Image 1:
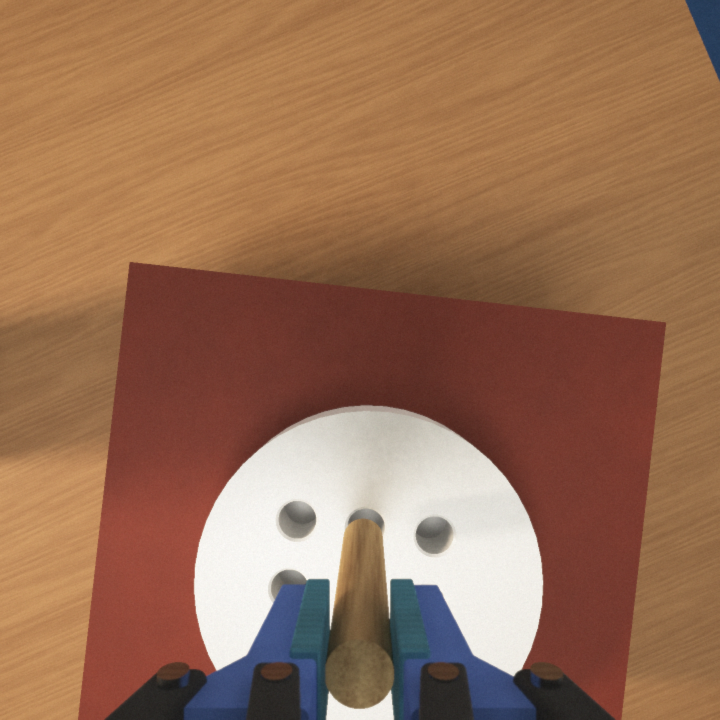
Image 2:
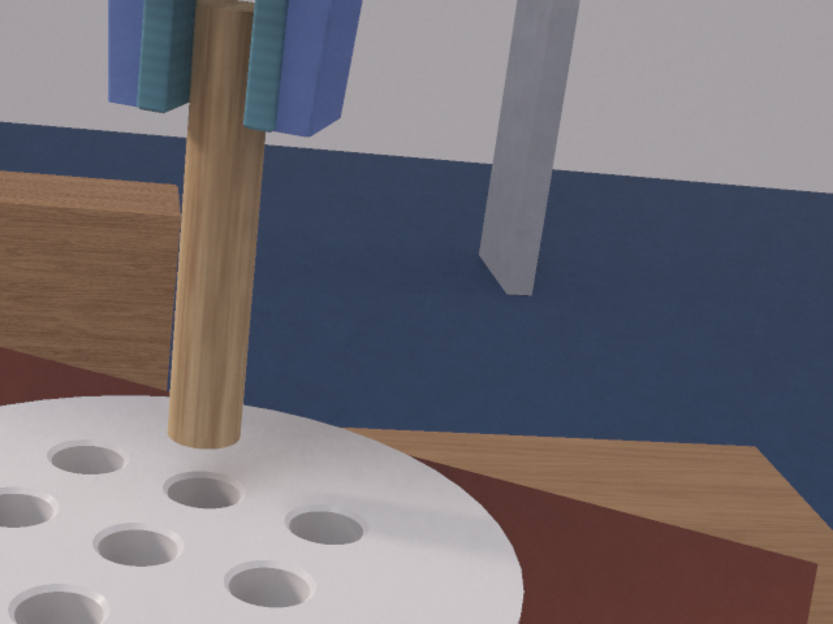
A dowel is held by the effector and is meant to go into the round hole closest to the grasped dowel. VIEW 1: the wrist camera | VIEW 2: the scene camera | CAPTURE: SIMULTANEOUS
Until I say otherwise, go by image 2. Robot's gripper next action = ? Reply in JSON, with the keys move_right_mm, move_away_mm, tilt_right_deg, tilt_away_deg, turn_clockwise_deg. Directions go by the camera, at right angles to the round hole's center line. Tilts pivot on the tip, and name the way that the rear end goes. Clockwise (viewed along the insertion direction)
{"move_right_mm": 1.0, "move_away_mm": -0.4, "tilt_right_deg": 1, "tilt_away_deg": 0, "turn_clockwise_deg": 0}
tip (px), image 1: (363, 538)
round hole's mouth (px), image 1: (366, 528)
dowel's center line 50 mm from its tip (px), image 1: (361, 609)
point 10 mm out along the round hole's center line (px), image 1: (366, 537)
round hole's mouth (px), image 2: (204, 489)
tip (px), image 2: (204, 434)
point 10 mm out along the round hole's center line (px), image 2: (209, 439)
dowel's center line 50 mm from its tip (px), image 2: (224, 161)
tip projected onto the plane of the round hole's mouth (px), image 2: (199, 488)
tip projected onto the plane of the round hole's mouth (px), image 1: (362, 528)
